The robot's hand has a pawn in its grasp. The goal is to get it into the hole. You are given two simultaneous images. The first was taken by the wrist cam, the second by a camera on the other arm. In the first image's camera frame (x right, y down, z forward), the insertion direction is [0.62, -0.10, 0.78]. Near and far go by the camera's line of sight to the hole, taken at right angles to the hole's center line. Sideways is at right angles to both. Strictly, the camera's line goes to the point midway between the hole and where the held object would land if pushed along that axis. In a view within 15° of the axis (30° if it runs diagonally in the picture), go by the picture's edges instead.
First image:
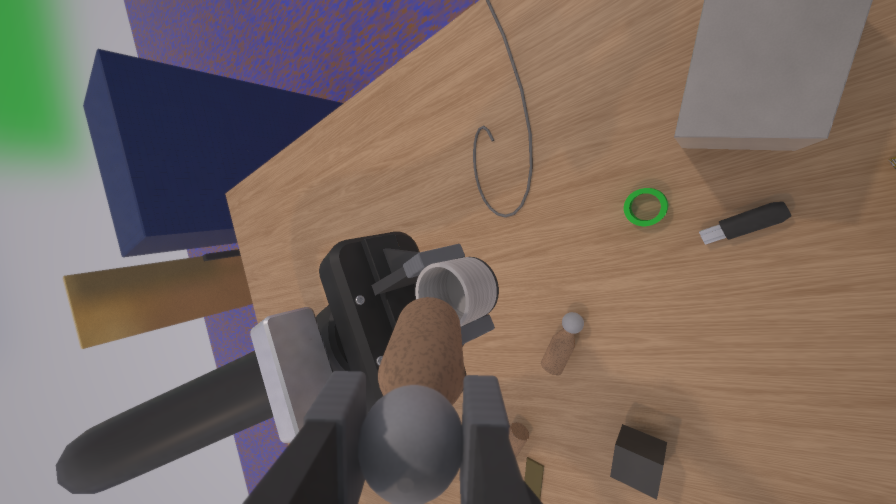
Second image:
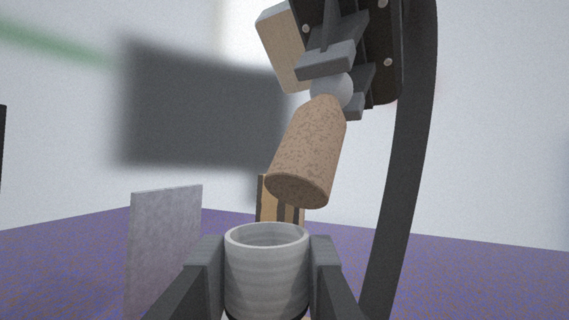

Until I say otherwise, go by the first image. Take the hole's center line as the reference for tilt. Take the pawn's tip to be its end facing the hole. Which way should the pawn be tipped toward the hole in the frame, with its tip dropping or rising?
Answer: dropping
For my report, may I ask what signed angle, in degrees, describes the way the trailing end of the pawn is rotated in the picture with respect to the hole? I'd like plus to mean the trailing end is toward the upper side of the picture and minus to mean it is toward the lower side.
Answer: -18°
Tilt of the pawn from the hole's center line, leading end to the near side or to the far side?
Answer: Far side
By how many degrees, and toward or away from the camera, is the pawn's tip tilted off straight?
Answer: 34 degrees, away from the camera.
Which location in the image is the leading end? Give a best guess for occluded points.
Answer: [428, 327]
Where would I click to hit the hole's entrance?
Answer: [440, 297]
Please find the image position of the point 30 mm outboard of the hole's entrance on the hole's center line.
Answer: [388, 314]
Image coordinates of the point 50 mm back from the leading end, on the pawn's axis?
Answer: [417, 405]
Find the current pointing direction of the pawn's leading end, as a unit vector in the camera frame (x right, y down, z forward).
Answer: [0.00, -0.17, 0.98]
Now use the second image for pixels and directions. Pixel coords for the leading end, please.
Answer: [294, 193]
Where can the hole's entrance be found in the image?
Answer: [267, 232]
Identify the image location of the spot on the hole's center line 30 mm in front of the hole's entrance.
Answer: [267, 149]
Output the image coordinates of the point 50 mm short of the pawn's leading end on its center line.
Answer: [325, 105]
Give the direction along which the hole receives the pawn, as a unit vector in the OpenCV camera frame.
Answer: [0.00, 1.00, -0.02]
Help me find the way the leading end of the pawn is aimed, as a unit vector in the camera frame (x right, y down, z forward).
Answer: [-0.33, 0.78, -0.54]
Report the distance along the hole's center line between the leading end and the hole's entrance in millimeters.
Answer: 14 mm
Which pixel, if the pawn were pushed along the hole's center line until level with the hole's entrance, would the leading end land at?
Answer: [294, 231]
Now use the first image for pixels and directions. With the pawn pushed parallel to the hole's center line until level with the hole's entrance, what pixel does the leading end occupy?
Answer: [450, 318]
